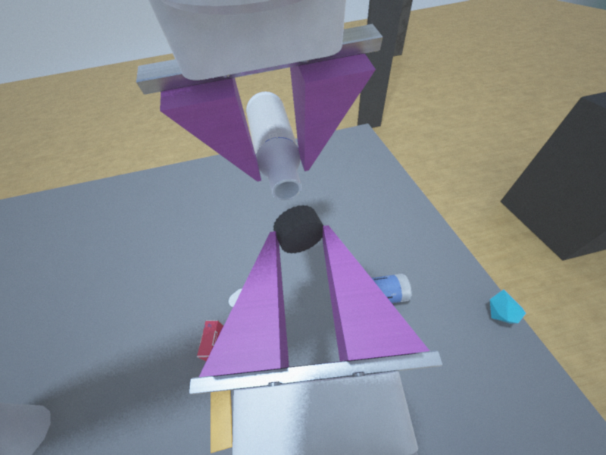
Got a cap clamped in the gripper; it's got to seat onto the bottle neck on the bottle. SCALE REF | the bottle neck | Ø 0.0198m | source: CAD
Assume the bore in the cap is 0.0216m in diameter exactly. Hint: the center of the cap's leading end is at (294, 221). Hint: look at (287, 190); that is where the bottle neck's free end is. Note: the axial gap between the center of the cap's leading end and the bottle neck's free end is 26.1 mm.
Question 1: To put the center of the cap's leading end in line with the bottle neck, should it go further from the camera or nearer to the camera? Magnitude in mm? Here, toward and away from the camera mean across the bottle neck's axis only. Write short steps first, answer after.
Leading end at (294, 221), bottle neck at (287, 190)
Gap along the axis ≈ 26.1 mm
Pushed straight on, it lands at (286, 189)
Its miss has a component of 1.6 px nearer to the camera
Scale that way ≈ 1.04 px/mm
Offset = 1.6 / 1.04 = 1.5 mm
So: further, 1.5 mm
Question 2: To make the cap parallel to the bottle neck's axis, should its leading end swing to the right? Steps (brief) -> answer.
Leading end at (294, 221)
10 mm back along its center line: (301, 234)
If it were straight, that would be at (298, 236)
The difference has a component of 3.1 px to the right
At about 1.77 px/mm, that's 3.1 / 1.77 = 1.8 mm
Its tail end leans asin(1.8 / 10) = 10° that way, so its leading end points to the left
So: yes
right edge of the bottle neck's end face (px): (301, 186)
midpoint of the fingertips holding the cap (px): (299, 234)
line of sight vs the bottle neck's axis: 49 degrees
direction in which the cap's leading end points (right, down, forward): [-0.39, -0.75, 0.54]
